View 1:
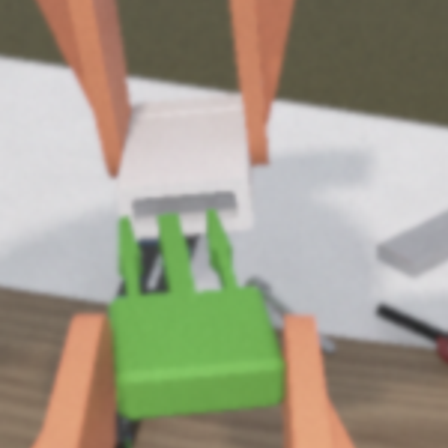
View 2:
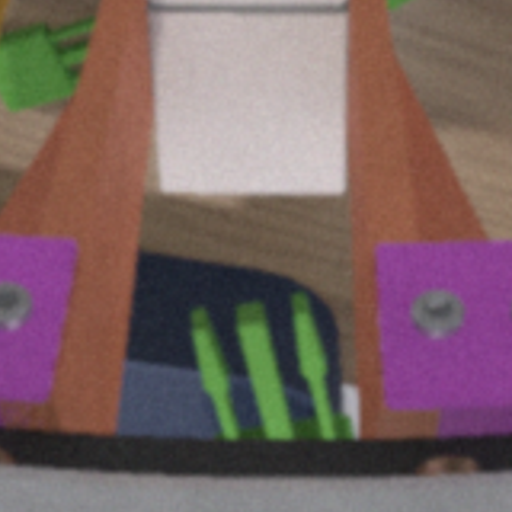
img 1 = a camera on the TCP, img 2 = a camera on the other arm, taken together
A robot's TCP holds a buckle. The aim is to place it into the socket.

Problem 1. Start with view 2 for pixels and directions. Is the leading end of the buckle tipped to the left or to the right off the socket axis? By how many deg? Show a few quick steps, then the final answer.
Leading end at (249, 312)
20 mm back along its center line: (273, 405)
If it were straight, that would be at (252, 399)
The difference has a component of 20.3 px to the right
At about 6.74 px/mm, that's 20.3 / 6.74 = 3.0 mm
Its back end leans asin(3.0 / 20) = 9° that way, so its leading end points to the left
Answer: left, 9°

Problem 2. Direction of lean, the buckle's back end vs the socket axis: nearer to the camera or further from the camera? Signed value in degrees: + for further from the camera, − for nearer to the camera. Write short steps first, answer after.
Leading end at (249, 312)
20 mm back along its center line: (273, 405)
If it were straight, that would be at (252, 399)
The difference has a component of 7.3 px nearer to the camera
At about 5.05 px/mm, that's 7.3 / 5.05 = 1.4 mm
Its back end leans asin(1.4 / 20) = 4° that way, so its leading end points further from the camera
Answer: -4

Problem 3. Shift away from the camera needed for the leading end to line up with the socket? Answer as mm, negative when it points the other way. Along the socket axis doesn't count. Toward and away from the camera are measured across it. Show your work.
View 2: leading end at (249, 312), socket at (253, 166)
View 1: leading end at (168, 224), socket at (184, 208)
Let g be the gap along the axis, d the offset away from view 2's camera, and s the offset to the right in view 2
s ≈ -1.3 mm
In view 2 it looks 20.7 mm out along the axis: 0.76 g - 0.65 d = 20.7
In view 1 it looks 2.9 mm out along the axis: 0.51 g + 0.85 d - 0.12 s = 2.9
Solving: g = 19.8 mm, d = -8.7 mm
Answer: 8.7

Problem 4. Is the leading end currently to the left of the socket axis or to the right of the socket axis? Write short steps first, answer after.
Leading end at (249, 312), socket at (253, 166)
Gap along the axis ≈ 19.9 mm
Pushed straight in, it lands at (245, 209)
Its miss has a component of 9.7 px to the left
Scale that way ≈ 7.61 px/mm
Offset = 9.7 / 7.61 = 1.3 mm
Answer: left
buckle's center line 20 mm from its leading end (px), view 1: (180, 285)
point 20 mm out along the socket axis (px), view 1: (179, 269)
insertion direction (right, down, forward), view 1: [-0.01, -0.46, 0.89]
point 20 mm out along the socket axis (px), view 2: (256, 269)
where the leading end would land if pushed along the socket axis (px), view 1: (174, 167)

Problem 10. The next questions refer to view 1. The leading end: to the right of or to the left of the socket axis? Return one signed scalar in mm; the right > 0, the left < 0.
-2.6

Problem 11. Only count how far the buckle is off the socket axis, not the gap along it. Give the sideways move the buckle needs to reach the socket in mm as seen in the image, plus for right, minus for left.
+2.6 mm
